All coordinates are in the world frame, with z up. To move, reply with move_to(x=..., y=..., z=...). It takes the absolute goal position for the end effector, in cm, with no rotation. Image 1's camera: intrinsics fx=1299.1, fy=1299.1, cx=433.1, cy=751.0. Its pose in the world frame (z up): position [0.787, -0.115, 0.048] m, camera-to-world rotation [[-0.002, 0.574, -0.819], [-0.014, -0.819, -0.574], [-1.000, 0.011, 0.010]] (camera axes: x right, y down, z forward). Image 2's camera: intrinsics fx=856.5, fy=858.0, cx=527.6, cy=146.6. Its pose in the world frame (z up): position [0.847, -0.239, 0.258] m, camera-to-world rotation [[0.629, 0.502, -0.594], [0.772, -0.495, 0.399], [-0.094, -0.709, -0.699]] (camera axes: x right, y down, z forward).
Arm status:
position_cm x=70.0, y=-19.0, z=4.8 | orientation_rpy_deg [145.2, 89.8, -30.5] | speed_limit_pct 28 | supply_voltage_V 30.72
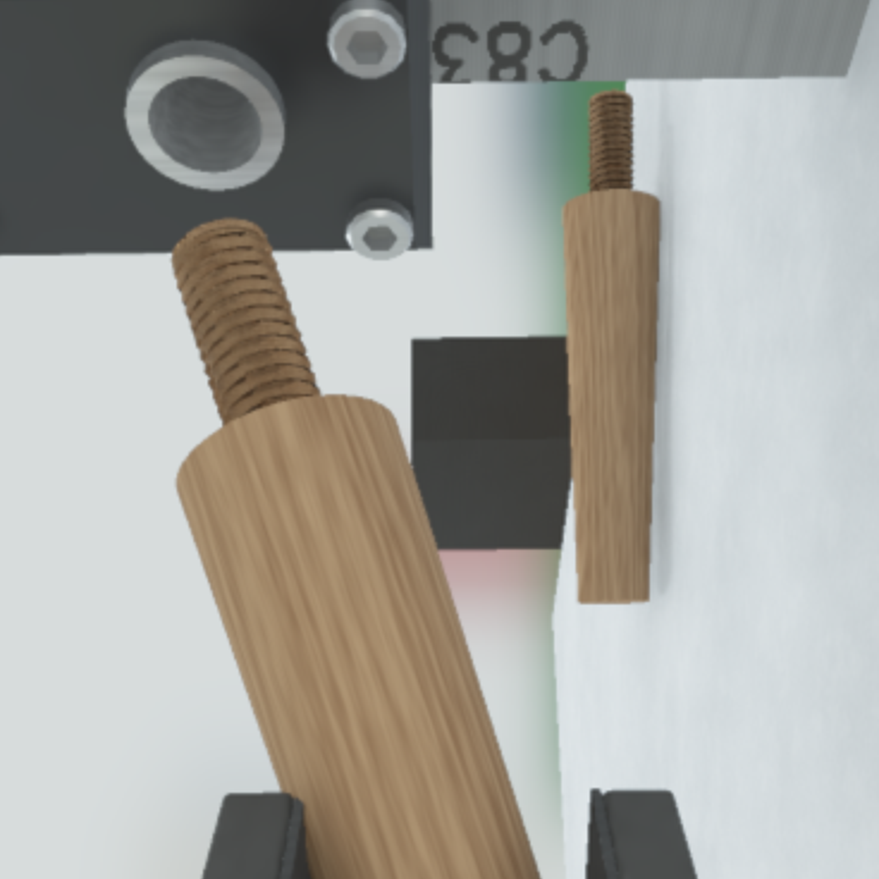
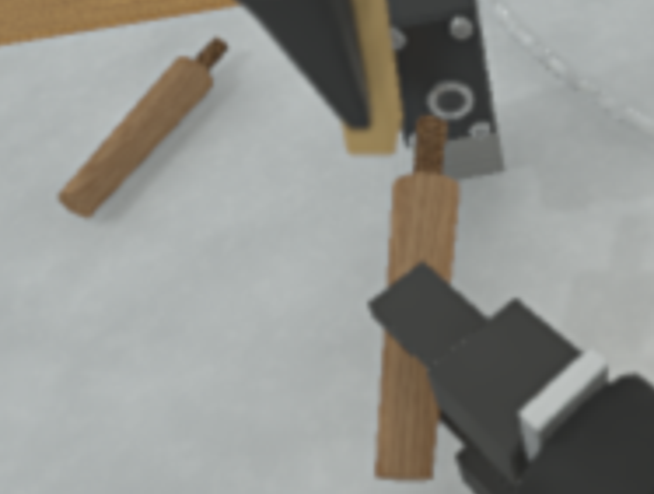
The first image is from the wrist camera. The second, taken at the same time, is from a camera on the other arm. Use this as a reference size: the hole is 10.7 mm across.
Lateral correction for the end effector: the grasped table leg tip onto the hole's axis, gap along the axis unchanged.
move_to(x=70.4, y=-18.4, z=4.9)
